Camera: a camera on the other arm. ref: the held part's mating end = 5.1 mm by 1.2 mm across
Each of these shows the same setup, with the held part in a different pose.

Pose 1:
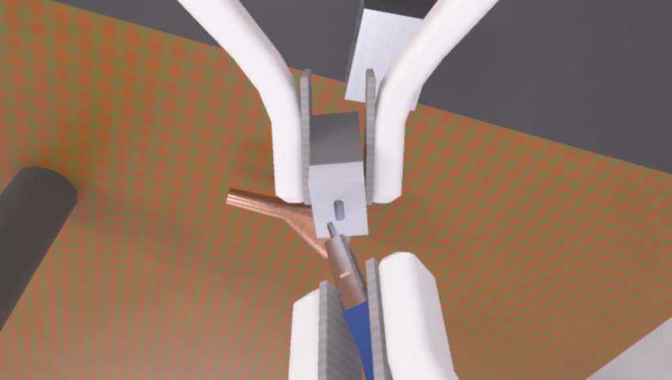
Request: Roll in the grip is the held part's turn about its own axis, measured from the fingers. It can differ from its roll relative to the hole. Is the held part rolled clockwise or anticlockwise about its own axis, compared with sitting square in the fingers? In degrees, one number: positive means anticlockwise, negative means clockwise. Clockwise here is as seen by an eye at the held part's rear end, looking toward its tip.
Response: -13.8
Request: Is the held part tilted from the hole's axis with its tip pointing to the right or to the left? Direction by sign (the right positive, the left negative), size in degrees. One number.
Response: -13.7
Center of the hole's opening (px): (339, 211)
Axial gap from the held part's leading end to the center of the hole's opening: 3.8 mm

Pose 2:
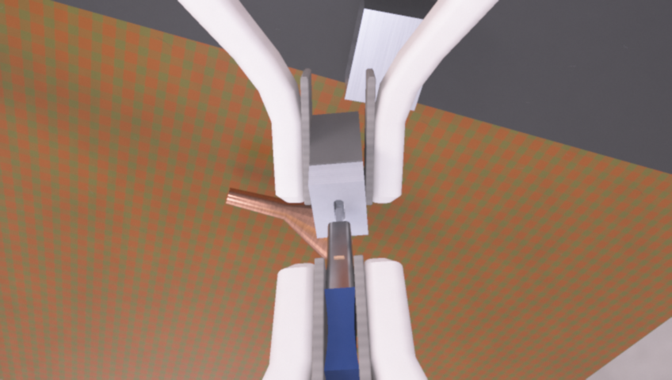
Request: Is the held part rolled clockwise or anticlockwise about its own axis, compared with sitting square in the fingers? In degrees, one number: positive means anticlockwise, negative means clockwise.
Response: 0.0
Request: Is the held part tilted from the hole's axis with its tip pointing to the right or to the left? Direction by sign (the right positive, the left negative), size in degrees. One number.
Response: 0.0
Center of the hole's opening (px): (339, 211)
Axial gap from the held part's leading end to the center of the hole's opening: 1.1 mm

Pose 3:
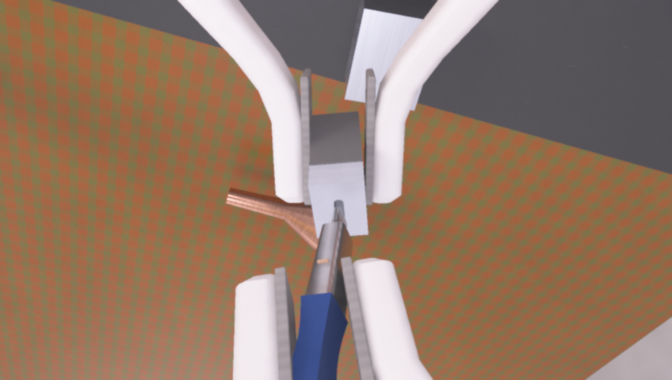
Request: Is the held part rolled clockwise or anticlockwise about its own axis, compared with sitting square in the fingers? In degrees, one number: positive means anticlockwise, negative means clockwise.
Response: 14.3
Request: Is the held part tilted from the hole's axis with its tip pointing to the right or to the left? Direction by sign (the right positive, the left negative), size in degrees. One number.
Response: 7.9
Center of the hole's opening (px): (339, 211)
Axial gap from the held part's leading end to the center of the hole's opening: 5.2 mm

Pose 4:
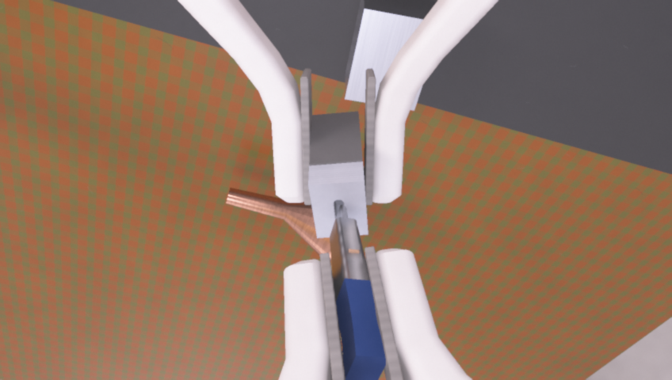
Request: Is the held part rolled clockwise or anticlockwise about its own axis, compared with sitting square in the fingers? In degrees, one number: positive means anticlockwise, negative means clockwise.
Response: -19.1
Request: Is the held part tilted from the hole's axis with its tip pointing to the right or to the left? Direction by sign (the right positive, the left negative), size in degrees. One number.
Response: -5.0
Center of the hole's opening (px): (339, 211)
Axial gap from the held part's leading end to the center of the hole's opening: 0.3 mm

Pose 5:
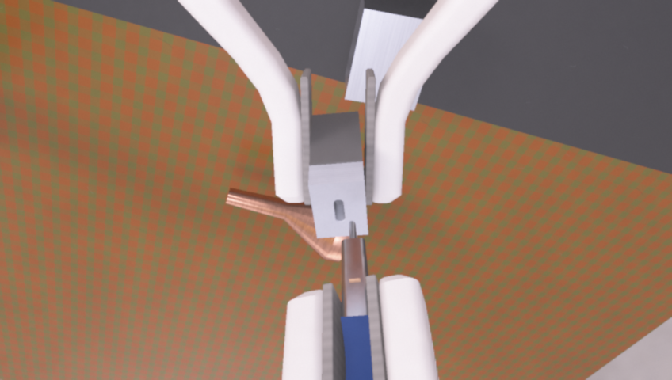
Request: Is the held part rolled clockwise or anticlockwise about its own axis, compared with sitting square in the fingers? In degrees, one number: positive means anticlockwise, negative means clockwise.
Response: -10.6
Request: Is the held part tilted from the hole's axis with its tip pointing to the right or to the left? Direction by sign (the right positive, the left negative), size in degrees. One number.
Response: -0.3
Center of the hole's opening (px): (339, 211)
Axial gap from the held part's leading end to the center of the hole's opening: 6.4 mm

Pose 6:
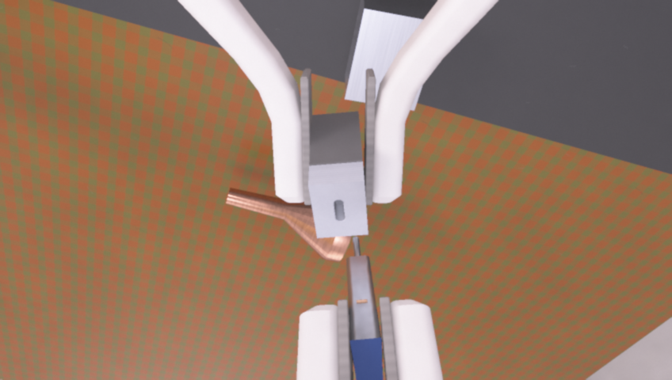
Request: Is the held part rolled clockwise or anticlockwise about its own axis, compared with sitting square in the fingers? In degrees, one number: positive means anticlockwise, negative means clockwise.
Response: -0.1
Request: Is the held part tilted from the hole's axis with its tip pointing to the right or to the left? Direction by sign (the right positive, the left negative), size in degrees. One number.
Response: -2.1
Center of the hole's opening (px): (339, 211)
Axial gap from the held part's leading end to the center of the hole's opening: 7.4 mm

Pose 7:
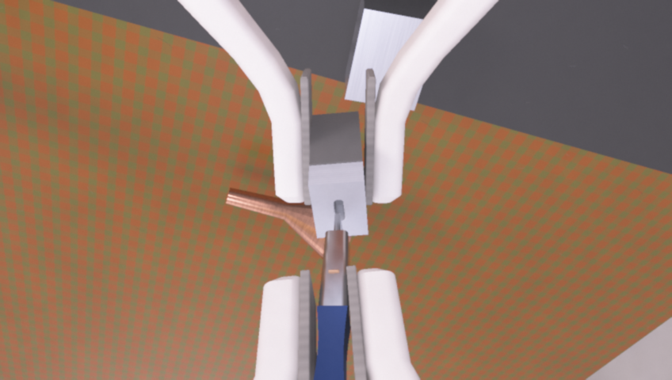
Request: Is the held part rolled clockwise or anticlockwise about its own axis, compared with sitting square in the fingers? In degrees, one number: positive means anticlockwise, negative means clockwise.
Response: 0.5
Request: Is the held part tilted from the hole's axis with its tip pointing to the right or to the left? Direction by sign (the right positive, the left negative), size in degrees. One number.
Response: 3.0
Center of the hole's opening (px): (339, 211)
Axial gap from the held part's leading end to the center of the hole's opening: 2.4 mm

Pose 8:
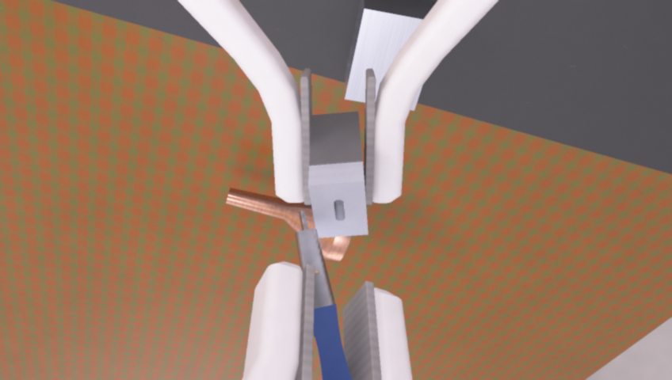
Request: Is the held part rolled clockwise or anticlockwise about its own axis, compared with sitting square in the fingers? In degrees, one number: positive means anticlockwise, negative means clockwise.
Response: 28.1
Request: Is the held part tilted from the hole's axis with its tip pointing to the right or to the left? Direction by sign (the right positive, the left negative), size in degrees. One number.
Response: -12.0
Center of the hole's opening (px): (339, 211)
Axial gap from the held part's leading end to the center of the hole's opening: 0.7 mm
